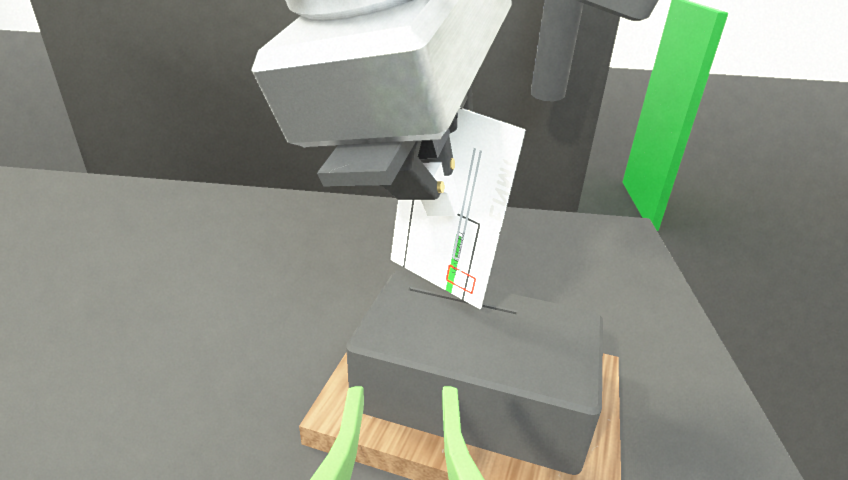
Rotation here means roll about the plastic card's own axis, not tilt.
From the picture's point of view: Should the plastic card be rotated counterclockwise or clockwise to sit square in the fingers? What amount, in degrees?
counterclockwise, 21°
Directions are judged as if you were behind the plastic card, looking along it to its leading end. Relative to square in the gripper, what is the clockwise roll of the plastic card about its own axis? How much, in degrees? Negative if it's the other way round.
21
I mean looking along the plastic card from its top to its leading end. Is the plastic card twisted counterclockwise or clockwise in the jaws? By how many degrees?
clockwise, 21°
